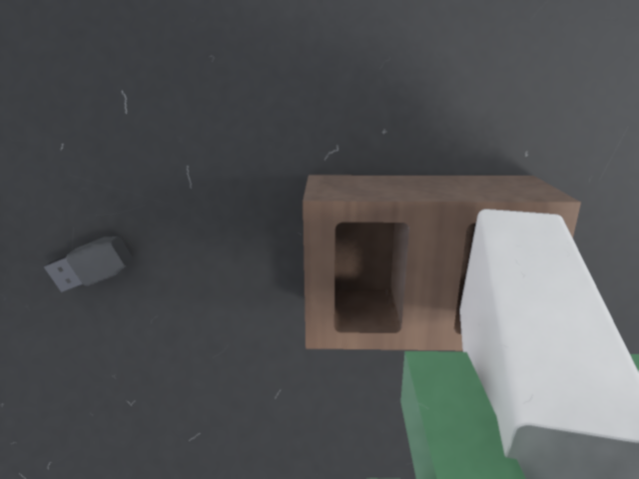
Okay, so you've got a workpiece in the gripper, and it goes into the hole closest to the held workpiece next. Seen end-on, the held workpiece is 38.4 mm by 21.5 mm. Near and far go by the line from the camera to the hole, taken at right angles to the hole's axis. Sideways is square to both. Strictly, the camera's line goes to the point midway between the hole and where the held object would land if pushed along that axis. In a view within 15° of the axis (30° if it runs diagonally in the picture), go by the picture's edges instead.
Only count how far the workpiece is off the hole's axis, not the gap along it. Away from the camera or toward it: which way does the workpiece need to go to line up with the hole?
away
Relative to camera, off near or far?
Near
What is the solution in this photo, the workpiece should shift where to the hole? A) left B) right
A
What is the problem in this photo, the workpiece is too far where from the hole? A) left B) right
B
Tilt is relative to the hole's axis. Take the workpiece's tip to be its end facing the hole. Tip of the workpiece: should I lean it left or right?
Left.
